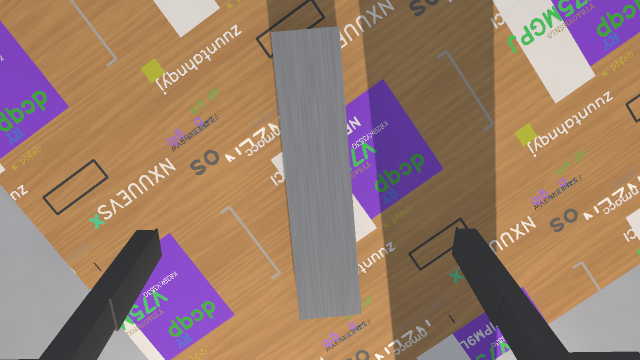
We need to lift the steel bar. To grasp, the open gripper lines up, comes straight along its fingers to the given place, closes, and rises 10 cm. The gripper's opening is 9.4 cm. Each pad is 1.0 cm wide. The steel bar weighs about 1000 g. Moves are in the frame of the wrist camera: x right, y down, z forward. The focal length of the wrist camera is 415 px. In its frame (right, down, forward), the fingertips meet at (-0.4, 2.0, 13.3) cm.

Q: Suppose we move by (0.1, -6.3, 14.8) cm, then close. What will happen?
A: It swings in the fingers, since they grip too far from its center of mass.
